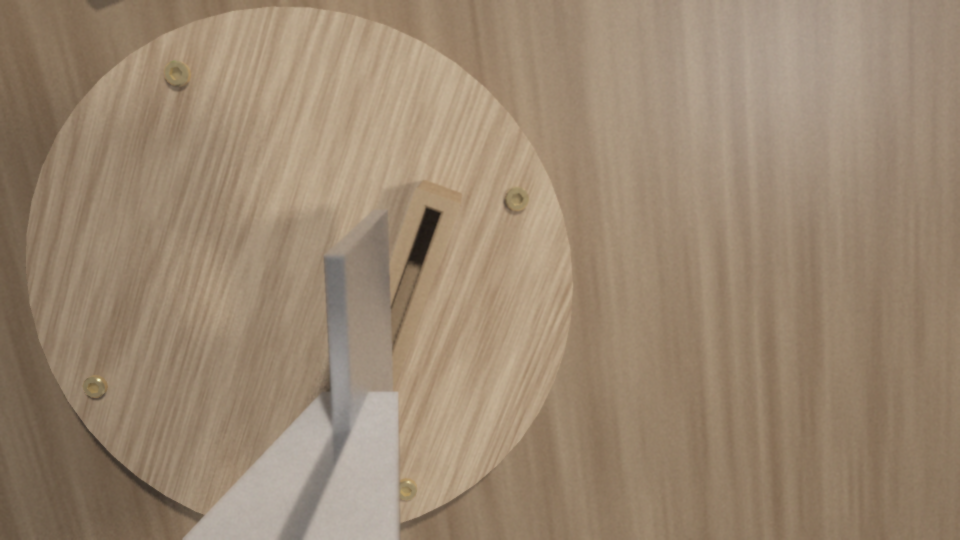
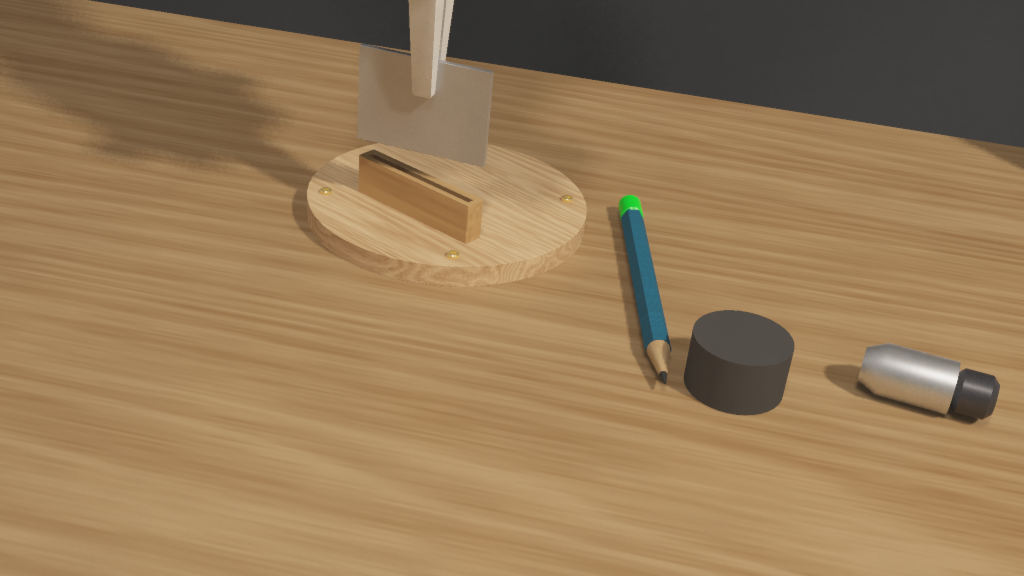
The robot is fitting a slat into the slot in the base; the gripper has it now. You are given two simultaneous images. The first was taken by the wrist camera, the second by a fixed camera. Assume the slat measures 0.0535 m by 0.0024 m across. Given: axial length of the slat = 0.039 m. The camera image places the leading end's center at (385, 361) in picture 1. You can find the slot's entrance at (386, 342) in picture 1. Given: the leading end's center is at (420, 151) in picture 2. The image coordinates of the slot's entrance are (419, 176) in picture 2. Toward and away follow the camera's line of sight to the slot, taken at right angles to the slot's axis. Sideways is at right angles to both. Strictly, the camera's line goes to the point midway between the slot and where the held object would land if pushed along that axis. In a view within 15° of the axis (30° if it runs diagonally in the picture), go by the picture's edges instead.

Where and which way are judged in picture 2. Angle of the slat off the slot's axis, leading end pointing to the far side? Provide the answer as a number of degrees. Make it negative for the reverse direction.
0

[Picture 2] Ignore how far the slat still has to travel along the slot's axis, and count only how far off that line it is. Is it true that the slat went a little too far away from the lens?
No

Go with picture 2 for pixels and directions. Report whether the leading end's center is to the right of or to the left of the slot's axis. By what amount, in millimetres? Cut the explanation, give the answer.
0.1 mm left

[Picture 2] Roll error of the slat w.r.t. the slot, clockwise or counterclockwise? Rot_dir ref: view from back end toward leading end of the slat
counterclockwise

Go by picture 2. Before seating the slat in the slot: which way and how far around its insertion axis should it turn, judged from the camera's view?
clockwise 20°

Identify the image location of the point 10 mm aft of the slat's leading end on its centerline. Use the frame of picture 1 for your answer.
(377, 382)

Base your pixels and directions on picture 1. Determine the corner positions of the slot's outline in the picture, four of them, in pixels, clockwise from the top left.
(425, 207), (441, 213), (350, 466), (335, 461)

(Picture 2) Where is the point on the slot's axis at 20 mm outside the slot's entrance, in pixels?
(422, 130)

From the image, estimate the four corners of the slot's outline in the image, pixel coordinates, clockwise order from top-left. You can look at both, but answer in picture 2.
(368, 155), (373, 153), (473, 199), (468, 201)

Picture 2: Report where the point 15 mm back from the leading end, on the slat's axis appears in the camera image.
(422, 116)

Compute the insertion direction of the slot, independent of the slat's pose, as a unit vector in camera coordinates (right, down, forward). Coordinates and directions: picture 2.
[-0.09, 0.85, 0.51]

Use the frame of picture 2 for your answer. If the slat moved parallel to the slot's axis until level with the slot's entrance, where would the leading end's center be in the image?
(419, 178)

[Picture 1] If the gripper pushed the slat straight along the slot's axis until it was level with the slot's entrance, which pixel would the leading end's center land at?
(393, 340)

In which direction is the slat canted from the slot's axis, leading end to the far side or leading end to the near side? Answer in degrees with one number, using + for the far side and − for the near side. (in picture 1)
0
